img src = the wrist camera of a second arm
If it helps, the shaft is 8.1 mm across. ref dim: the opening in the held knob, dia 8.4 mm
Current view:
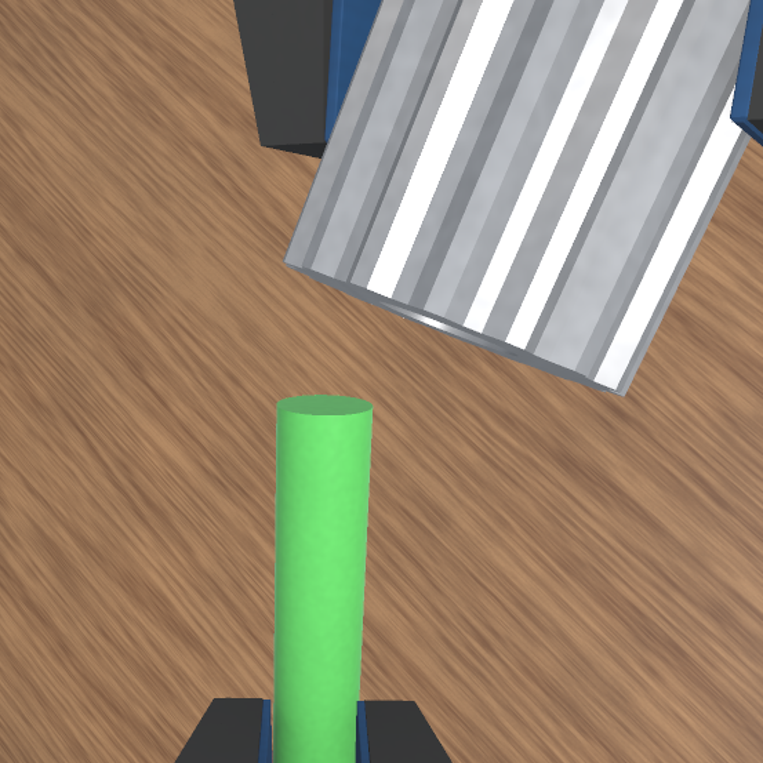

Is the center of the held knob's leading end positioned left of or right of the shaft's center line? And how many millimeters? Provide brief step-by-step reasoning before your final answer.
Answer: Leading end at [448, 328], shaft at [324, 404]
Gap along the axis ≈ 9.2 mm
Pushed straight on, it lands at [436, 482]
Its miss has a component of 112.5 px right
Scale that way ≈ 13.95 px/mm
Offset = 112.5 / 13.95 = 8.1 mm
So: 8.1 mm right

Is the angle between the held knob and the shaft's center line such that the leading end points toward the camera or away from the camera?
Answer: toward

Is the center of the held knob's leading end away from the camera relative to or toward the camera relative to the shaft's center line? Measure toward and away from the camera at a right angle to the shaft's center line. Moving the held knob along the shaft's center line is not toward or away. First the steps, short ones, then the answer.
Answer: Leading end at [448, 328], shaft at [324, 404]
Gap along the axis ≈ 9.2 mm
Pushed straight on, it lands at [436, 482]
Its miss has a component of 72.0 px toward the camera
Scale that way ≈ 3.45 px/mm
Offset = 72.0 / 3.45 = 20.9 mm
So: toward

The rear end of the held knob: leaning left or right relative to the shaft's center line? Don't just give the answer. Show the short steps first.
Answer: Leading end at [448, 328]
10 mm back along its center line: [523, 153]
If it were straight, that would be at [461, 138]
The difference has a component of 65.9 px right
At about 19.15 px/mm, that's 65.9 / 19.15 = 3.4 mm
Its rear end leans asin(3.4 / 10) = 20° that way, so its leading end points left
So: right
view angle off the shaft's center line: 78°
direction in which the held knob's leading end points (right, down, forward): [-0.36, 0.91, 0.22]
